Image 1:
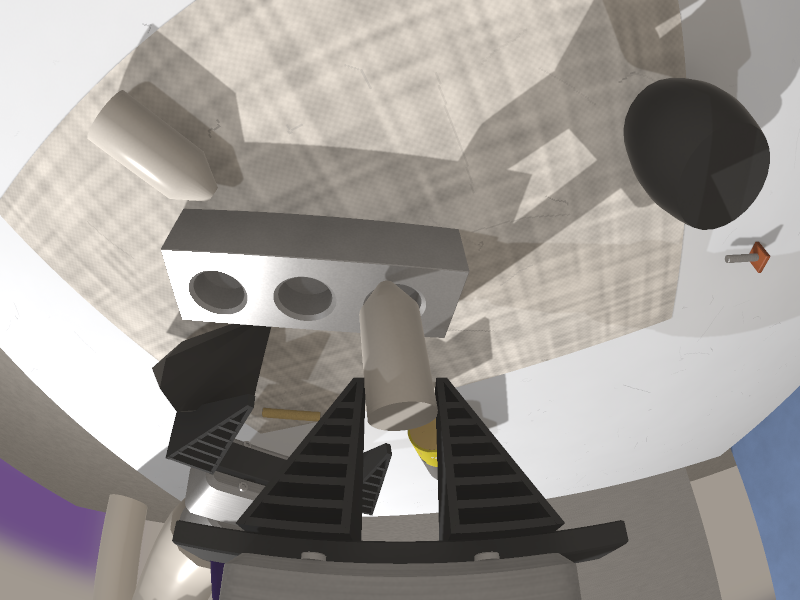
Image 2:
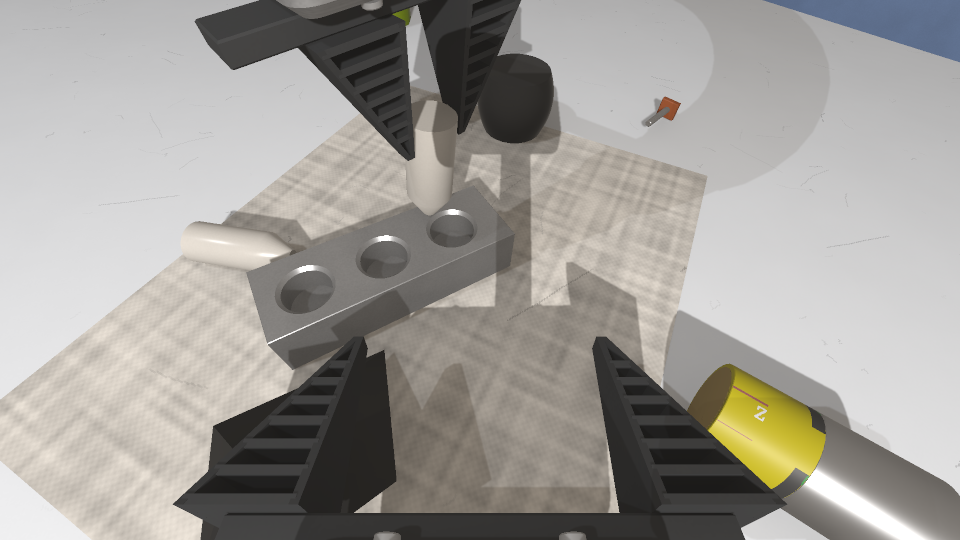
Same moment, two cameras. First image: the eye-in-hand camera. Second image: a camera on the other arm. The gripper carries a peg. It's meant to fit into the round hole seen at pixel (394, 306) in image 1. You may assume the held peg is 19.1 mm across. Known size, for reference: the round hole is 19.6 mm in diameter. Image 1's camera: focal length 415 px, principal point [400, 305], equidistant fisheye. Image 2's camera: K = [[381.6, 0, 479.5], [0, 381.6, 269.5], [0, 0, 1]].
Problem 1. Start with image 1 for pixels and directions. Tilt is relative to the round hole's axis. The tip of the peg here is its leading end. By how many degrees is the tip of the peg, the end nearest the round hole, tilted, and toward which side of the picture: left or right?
4° to the left

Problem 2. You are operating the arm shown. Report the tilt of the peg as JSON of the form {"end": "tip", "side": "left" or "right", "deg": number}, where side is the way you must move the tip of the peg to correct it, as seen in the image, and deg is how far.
{"end": "tip", "side": "right", "deg": 4}

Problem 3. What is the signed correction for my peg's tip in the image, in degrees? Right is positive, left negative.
4°

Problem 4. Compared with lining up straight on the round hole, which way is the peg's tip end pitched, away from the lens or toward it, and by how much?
Toward the lens, 4°

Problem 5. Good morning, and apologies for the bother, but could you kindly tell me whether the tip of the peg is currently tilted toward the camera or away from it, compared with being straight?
Toward

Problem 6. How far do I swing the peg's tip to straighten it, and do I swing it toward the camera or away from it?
4°, away from the camera

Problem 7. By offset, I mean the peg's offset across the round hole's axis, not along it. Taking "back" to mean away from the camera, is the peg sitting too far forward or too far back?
too far forward

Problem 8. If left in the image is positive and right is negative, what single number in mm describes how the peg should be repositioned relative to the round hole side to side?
-2.6 mm
